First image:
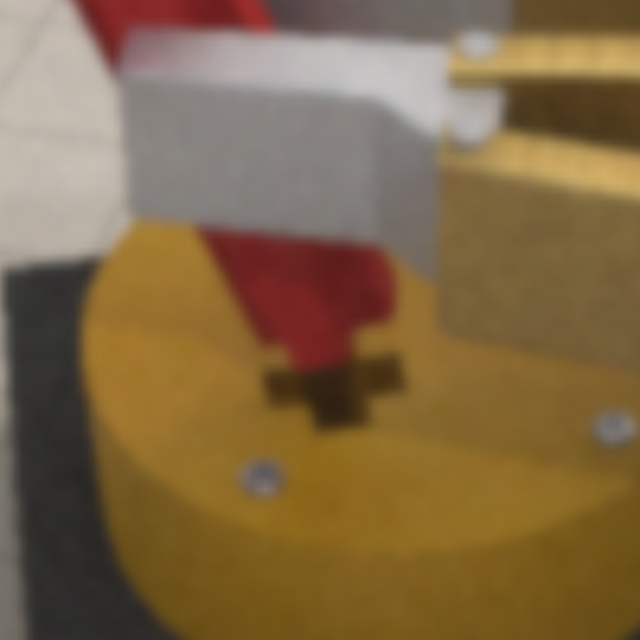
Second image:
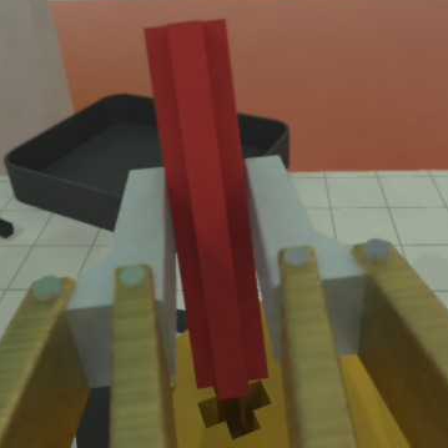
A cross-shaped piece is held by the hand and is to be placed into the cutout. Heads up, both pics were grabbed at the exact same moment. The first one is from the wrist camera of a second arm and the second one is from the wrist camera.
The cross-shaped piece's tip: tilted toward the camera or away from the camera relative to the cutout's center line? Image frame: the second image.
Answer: toward
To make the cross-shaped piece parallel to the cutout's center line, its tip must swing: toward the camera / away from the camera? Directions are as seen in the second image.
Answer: away
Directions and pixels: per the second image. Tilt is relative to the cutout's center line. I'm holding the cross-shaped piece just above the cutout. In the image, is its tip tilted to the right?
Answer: Yes
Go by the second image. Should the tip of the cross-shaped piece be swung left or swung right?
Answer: It should be swung left.
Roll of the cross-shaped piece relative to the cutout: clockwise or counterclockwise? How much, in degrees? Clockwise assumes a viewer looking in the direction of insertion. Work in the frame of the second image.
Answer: 14.5 degrees clockwise
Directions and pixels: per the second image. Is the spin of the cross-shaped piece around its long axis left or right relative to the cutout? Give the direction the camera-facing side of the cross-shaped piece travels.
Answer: left
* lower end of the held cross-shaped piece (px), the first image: [330, 315]
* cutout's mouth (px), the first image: [334, 381]
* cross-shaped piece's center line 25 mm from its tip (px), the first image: [258, 177]
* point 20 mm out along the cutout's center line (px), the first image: [328, 269]
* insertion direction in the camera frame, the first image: [0.01, 0.77, 0.63]
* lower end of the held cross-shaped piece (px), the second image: [232, 374]
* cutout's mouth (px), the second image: [234, 403]
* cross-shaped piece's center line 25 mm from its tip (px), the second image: [220, 287]
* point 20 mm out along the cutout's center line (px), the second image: [230, 354]
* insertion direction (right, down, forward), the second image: [0.05, 0.87, 0.49]
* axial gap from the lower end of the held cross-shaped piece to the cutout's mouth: 12 mm
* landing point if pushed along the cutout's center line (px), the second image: [234, 403]
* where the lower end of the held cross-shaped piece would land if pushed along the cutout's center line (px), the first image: [333, 381]
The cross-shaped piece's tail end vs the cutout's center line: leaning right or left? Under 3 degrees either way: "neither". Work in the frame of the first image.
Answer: left
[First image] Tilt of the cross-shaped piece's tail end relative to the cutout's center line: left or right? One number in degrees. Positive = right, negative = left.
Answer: -18.9
